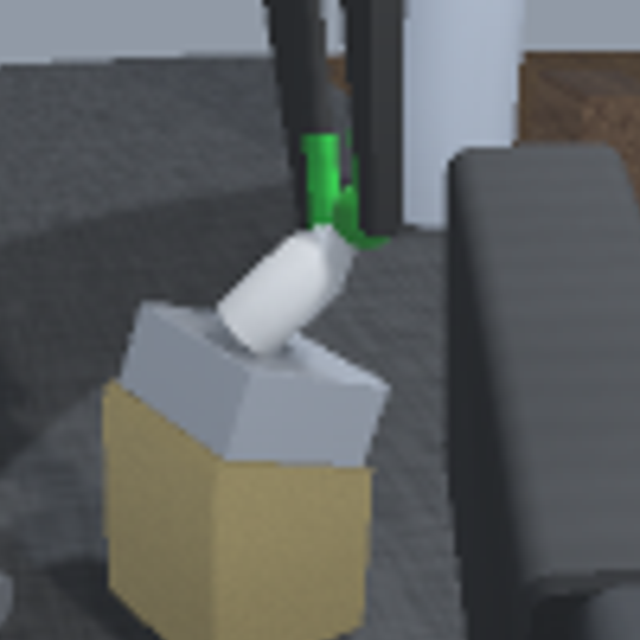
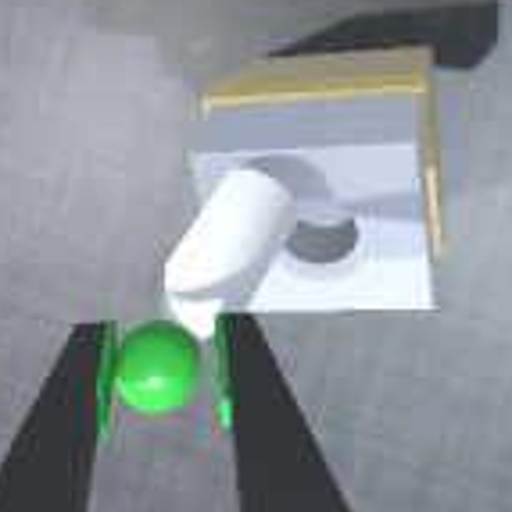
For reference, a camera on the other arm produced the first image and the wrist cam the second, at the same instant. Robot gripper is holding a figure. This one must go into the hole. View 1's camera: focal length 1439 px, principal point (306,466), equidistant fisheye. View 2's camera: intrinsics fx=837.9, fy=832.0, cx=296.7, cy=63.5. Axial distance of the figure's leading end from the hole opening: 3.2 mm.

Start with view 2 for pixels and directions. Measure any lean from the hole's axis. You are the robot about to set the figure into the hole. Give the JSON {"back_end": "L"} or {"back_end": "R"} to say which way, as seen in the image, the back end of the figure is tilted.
{"back_end": "L"}
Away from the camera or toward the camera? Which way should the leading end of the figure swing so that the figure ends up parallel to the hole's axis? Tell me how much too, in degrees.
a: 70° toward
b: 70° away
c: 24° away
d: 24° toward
c
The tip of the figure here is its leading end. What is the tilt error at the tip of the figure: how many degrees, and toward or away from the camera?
24° toward the camera
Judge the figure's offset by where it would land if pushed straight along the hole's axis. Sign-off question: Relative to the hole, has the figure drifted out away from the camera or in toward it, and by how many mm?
In toward the camera, 7.7 mm
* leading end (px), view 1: (243,332)
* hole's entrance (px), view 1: (260,341)
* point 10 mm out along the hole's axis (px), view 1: (275,293)
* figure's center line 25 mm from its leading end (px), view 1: (338,241)
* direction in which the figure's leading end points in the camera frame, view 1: [-0.70, 0.64, 0.31]
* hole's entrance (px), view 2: (316,232)
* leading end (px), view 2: (263,194)
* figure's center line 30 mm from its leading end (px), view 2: (165,352)
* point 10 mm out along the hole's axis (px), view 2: (309,270)
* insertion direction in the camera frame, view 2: [0.13, -0.44, 0.89]
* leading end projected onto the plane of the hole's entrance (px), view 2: (267,183)
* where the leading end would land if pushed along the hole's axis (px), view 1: (238,348)
